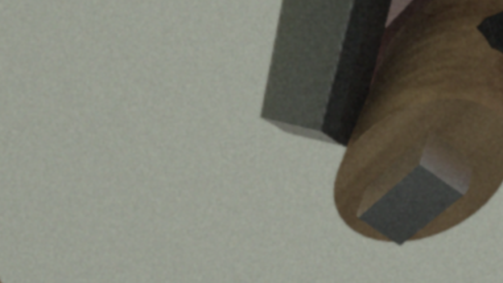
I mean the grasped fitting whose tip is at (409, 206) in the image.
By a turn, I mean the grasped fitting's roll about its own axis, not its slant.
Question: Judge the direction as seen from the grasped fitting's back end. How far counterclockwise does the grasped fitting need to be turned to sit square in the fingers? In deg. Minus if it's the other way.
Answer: -29
